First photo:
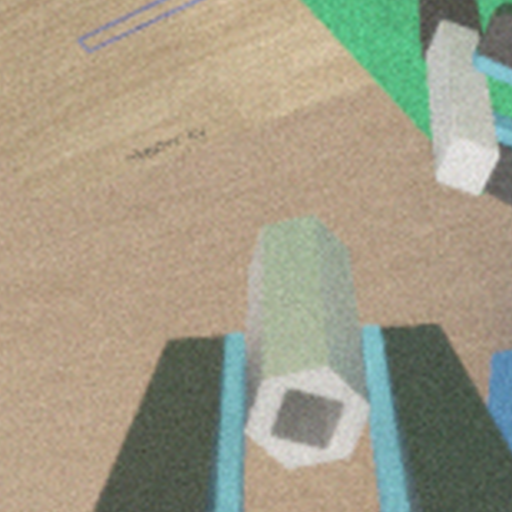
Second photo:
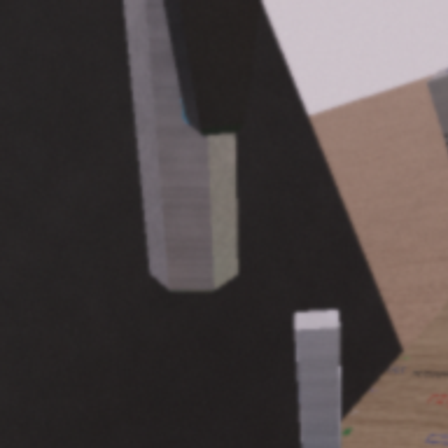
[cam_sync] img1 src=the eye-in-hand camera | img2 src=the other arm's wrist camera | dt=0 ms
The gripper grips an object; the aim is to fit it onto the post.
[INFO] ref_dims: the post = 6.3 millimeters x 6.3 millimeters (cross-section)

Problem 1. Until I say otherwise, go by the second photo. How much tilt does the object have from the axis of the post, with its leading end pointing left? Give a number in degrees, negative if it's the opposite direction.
5

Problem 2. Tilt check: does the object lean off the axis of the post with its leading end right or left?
Left

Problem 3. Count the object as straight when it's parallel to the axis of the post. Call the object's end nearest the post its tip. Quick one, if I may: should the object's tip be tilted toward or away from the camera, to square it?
Toward

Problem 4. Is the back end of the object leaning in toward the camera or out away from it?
toward

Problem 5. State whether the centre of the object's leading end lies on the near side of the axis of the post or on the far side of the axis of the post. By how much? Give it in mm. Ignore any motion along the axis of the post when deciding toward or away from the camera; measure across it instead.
Far side, 17.6 mm

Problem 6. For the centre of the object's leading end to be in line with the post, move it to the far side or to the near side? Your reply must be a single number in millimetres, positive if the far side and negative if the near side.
-17.6

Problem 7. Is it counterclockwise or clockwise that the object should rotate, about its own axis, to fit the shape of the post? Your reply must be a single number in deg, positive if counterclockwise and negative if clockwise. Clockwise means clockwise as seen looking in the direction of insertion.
-2

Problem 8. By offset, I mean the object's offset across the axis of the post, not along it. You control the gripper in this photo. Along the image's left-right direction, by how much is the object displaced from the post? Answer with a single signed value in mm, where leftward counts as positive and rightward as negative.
+18.2 mm

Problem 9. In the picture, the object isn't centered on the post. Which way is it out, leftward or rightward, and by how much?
Leftward, 18.2 mm
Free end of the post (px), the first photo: (467, 166)
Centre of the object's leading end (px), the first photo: (297, 259)
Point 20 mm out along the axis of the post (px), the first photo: (476, 243)
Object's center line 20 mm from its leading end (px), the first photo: (302, 333)
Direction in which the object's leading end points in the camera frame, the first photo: [0.02, -0.59, 0.81]
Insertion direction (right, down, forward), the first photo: [0.11, -0.63, 0.77]
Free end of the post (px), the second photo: (316, 319)
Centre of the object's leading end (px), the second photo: (194, 275)
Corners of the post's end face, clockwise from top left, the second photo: (295, 312), (337, 310), (339, 327), (294, 329)
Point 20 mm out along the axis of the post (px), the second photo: (310, 171)
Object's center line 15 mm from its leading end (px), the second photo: (188, 176)
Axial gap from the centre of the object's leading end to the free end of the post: 2.2 mm
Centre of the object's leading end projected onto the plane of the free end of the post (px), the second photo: (195, 289)
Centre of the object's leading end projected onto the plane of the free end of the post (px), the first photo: (298, 251)
